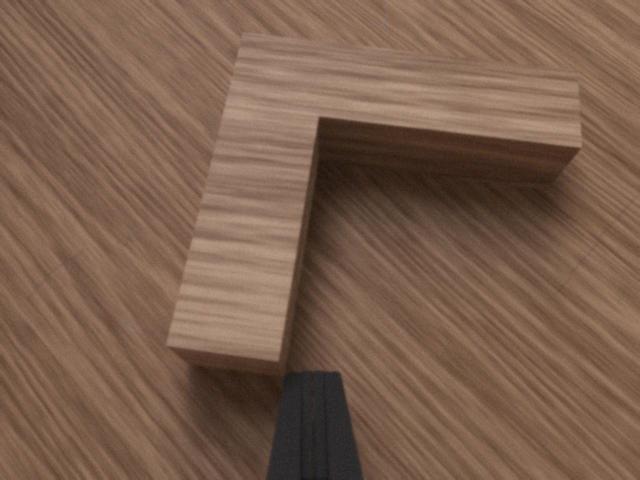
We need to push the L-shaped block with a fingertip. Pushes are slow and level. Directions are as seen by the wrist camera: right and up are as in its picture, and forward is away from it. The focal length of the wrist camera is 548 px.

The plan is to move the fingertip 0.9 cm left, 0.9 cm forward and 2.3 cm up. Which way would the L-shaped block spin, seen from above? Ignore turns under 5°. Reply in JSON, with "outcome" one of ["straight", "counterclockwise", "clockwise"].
{"outcome": "clockwise"}

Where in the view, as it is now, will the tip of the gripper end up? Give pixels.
[275, 275]

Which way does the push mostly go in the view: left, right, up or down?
up
